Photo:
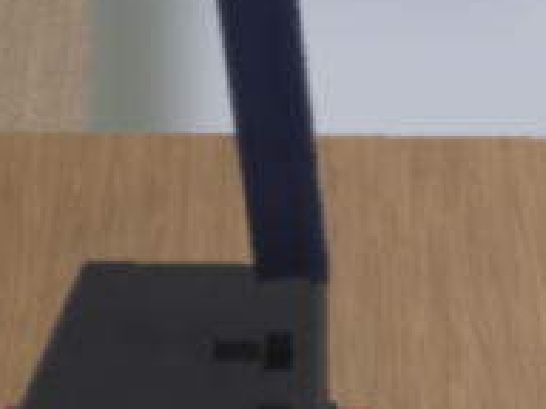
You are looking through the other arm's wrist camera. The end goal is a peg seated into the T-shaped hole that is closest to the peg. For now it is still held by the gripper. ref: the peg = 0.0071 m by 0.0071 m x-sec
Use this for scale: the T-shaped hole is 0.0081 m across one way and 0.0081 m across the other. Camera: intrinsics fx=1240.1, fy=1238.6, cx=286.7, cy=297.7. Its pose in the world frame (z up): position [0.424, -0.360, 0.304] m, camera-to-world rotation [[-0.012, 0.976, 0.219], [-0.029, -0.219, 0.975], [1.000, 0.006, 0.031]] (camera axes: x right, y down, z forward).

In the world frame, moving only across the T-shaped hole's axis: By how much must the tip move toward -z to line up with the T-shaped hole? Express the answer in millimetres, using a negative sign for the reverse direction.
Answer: 4.0
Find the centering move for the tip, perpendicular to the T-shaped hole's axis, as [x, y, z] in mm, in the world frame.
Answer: [0.0, 0.3, -4.0]
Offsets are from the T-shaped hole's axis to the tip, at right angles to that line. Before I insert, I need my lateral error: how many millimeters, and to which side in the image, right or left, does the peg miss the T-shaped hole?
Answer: 4.0 mm, right
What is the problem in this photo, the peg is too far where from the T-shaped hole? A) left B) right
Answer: B
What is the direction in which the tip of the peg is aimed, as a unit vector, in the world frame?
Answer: [0.98, 0.15, 0.14]
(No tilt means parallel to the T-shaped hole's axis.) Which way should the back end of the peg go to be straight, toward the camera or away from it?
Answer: Toward the camera, by 4°.
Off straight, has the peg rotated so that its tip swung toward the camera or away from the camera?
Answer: Toward the camera
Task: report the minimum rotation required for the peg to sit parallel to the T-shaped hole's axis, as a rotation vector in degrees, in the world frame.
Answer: [-2, 7, 4]
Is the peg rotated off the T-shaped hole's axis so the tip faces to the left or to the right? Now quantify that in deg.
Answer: Right, 7°
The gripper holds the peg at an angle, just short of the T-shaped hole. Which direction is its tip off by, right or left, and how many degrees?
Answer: Right, 7 degrees
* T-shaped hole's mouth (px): [251, 350]
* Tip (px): [293, 273]
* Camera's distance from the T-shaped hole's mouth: 12.2 cm
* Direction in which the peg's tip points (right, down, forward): [0.12, 0.92, 0.36]
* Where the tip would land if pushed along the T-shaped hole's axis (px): [292, 351]
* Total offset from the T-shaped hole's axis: 4.0 mm
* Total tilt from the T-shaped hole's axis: 8°
